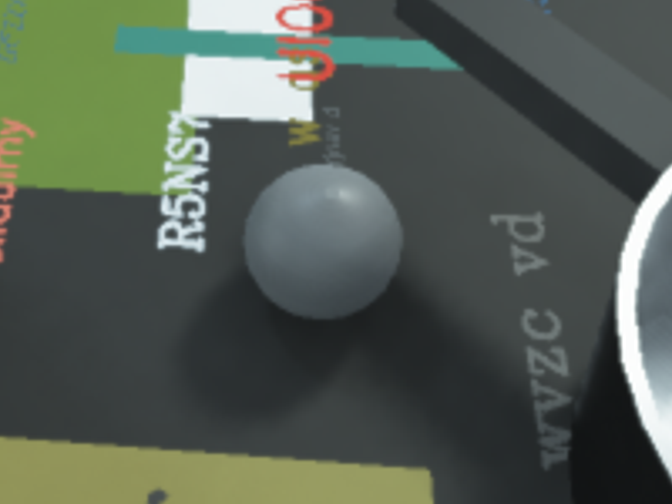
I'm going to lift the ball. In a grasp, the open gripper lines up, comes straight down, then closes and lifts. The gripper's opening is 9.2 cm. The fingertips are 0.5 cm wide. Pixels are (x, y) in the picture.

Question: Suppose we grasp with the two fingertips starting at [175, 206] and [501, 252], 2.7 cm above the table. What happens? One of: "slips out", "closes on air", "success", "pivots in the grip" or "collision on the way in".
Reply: success
